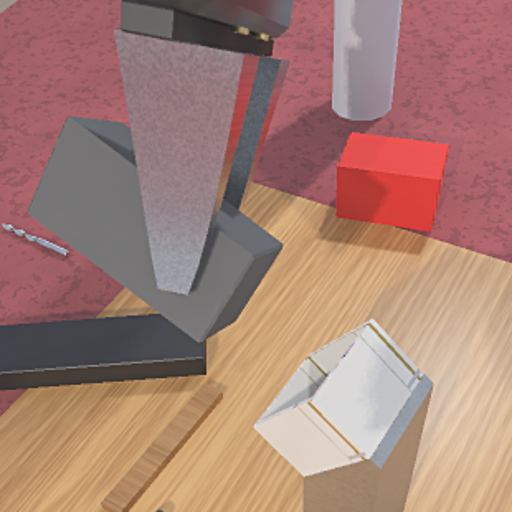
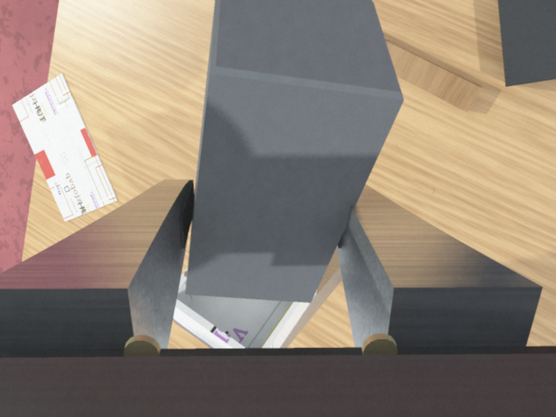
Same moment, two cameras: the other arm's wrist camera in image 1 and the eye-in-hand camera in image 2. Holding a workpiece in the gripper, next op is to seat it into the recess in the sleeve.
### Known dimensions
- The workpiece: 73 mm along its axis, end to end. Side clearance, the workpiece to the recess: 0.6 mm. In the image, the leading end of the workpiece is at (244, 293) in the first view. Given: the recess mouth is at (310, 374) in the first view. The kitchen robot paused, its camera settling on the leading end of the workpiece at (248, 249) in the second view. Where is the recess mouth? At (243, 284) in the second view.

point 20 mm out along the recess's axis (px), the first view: (271, 334)
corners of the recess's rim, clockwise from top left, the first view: (309, 356), (365, 325), (312, 396), (259, 420)
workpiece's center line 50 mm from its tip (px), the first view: (128, 205)
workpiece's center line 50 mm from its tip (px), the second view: (281, 120)
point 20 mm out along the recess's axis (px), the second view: (241, 263)
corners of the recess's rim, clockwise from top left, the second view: (233, 221), (312, 272), (255, 354), (172, 296)
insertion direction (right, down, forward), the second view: [-0.02, 0.47, 0.88]
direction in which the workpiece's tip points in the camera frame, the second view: [-0.19, 0.65, 0.74]
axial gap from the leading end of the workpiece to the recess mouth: 36.6 mm
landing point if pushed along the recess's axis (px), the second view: (251, 289)
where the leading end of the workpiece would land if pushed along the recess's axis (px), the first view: (316, 367)

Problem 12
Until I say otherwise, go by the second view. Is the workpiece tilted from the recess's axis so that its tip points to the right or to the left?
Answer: left

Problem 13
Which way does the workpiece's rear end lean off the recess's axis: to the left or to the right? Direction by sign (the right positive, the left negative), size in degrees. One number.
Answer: +11

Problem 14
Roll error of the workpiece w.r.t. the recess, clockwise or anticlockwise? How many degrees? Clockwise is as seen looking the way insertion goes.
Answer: anticlockwise, 35°

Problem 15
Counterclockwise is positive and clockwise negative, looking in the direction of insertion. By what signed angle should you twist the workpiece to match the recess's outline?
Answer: -35°

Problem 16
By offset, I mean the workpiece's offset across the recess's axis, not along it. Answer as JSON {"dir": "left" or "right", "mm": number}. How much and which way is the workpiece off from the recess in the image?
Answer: {"dir": "right", "mm": 2.6}

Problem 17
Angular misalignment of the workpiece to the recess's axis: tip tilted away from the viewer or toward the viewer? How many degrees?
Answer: toward, 12°

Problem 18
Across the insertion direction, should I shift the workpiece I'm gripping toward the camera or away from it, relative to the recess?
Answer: I should shift it away from the camera.

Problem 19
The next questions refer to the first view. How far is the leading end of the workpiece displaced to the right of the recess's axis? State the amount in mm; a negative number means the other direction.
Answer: +3.0
